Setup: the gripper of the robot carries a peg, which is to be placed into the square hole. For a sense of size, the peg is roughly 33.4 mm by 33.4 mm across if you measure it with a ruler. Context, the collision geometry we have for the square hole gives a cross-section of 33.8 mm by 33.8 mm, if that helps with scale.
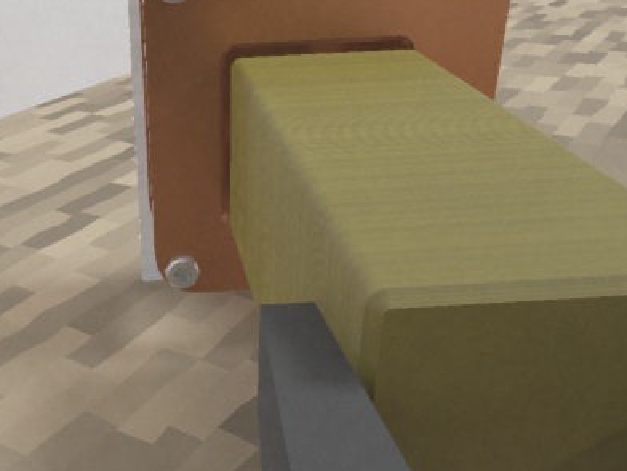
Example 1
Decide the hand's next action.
It's lined up and straight, so guide it straight in.
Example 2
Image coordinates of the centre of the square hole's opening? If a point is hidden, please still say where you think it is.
x=313, y=135
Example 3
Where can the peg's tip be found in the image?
x=319, y=143
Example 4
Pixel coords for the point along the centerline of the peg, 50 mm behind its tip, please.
x=403, y=260
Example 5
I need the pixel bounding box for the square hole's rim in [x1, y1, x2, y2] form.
[225, 40, 410, 222]
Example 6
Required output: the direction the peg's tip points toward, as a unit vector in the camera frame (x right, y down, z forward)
[-0.05, -0.47, 0.88]
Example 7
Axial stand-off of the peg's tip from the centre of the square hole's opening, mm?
5 mm
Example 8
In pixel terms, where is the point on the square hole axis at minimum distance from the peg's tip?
x=319, y=144
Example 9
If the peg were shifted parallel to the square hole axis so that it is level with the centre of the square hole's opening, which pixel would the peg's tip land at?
x=313, y=135
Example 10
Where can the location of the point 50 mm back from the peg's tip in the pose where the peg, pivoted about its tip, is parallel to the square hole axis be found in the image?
x=403, y=261
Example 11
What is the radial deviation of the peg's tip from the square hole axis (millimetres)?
0 mm
